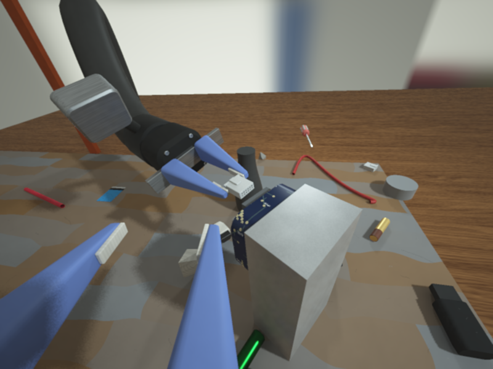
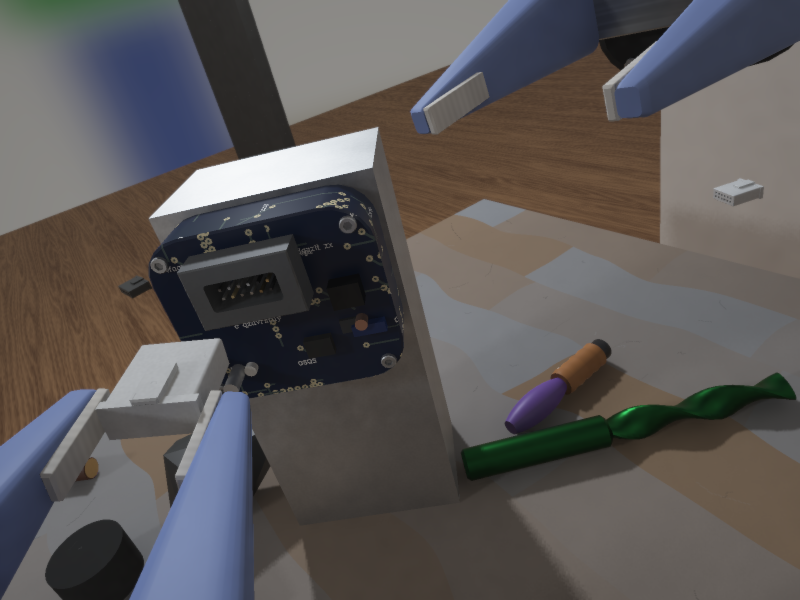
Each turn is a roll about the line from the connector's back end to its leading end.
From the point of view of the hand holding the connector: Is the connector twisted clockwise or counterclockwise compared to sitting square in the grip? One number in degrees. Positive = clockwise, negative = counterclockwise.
-7.5
